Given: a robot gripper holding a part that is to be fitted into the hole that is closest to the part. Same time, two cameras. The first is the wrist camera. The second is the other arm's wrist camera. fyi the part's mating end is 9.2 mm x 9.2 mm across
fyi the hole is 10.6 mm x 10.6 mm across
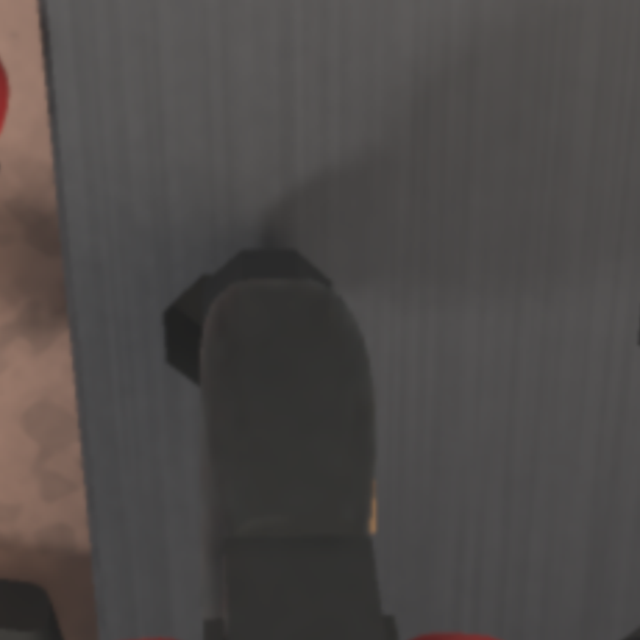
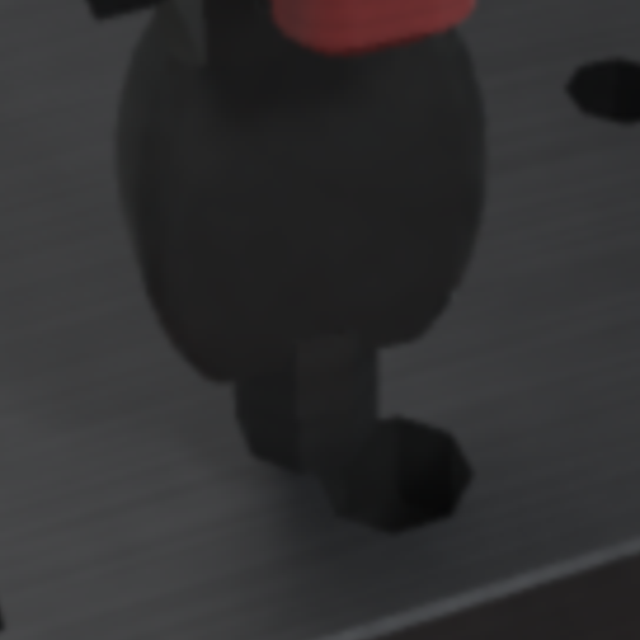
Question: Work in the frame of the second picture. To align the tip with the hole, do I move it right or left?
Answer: right
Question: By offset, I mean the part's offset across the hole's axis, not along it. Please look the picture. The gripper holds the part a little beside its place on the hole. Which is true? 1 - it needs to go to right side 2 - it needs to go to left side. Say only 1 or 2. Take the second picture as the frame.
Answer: 1
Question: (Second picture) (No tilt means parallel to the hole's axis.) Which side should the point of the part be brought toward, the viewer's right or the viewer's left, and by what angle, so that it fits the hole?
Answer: The viewer's right, 2°
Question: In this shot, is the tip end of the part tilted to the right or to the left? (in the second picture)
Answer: It's tilted to the left.
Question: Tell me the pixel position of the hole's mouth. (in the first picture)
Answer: [233, 333]
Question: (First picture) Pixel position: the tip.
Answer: [266, 301]
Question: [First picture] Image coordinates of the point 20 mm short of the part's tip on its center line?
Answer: [281, 470]
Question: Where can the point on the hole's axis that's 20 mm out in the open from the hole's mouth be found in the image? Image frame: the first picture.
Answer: [246, 486]
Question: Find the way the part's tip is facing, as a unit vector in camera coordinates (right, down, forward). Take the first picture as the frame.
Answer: [0.00, -0.64, 0.77]
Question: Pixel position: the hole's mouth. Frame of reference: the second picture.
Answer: [395, 473]
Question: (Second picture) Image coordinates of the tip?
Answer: [306, 424]
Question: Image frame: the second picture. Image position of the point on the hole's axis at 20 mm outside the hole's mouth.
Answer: [390, 267]
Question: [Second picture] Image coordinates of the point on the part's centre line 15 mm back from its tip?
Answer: [303, 264]
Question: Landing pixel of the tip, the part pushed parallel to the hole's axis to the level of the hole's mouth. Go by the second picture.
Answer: [310, 473]
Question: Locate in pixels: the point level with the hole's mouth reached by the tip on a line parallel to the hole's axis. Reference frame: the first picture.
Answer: [262, 266]
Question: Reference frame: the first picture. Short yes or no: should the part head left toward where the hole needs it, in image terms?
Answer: Yes
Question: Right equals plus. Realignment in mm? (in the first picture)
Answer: -2.6 mm
